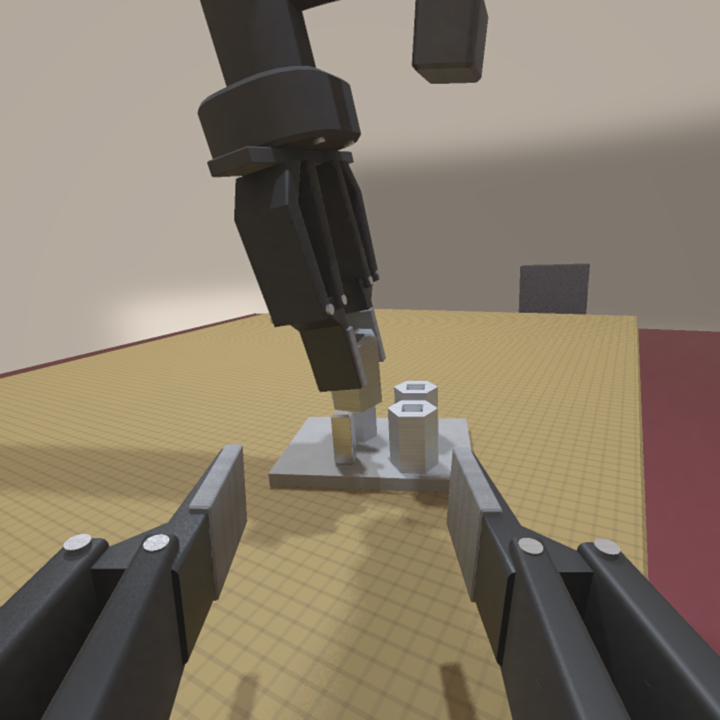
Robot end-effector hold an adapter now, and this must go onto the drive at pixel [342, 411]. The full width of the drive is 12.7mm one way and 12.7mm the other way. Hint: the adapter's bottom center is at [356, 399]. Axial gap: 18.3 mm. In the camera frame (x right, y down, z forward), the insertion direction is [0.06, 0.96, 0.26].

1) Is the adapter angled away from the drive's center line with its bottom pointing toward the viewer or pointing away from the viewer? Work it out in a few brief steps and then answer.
Bottom at [356, 399]
10 mm back along its center line: [354, 383]
If it were straight, that would be at [355, 382]
The difference has a component of 1.0 px toward the viewer
At about 0.56 px/mm, that's 1.0 / 0.56 = 1.8 mm
Its rear end leans asin(1.8 / 10) = 10° that way, so its bottom points away from the viewer
Answer: Away
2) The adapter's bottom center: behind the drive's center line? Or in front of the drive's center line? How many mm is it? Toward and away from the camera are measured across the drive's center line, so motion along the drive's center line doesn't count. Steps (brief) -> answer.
Bottom at [356, 399], drive at [342, 411]
Gap along the axis ≈ 18.3 mm
Pushed straight on, it lands at [358, 429]
Its miss has a component of 19.2 px toward the viewer
Scale that way ≈ 0.65 px/mm
Offset = 19.2 / 0.65 = 29.5 mm
Answer: In front, 29.5 mm
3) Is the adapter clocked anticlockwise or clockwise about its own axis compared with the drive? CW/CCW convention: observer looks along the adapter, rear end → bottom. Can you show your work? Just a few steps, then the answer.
Across its bottom, its midline runs from [333, 396] to [380, 402]
Matched to the drive, that would run from [331, 399] to [381, 399]
So it's rolled about 11° clockwise
Answer: Clockwise
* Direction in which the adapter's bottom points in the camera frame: [0.09, 0.90, 0.43]
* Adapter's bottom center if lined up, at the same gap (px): [340, 384]
